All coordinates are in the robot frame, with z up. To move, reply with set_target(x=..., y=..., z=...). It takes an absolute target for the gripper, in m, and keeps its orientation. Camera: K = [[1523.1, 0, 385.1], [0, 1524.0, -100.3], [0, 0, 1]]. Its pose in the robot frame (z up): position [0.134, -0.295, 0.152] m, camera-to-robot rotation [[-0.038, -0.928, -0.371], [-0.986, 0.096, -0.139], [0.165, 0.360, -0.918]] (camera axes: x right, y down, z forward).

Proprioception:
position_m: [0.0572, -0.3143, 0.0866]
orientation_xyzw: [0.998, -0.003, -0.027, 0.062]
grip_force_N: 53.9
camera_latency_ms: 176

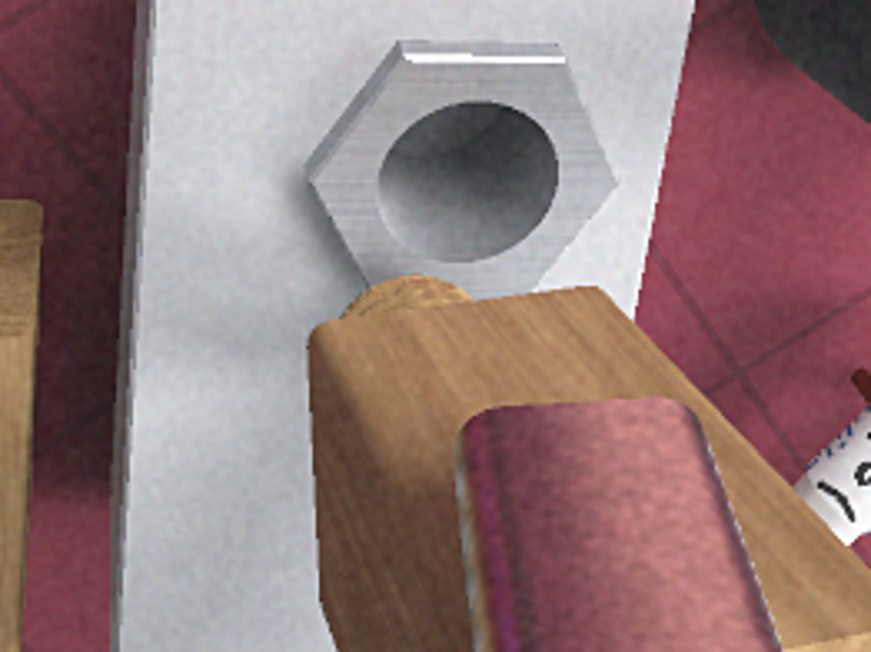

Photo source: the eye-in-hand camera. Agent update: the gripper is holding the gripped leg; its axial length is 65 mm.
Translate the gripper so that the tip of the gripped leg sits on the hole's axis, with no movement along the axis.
set_target(x=0.0721, y=-0.3211, z=0.0866)
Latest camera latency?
176 ms
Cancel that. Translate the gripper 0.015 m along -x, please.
set_target(x=0.0422, y=-0.3143, z=0.0866)
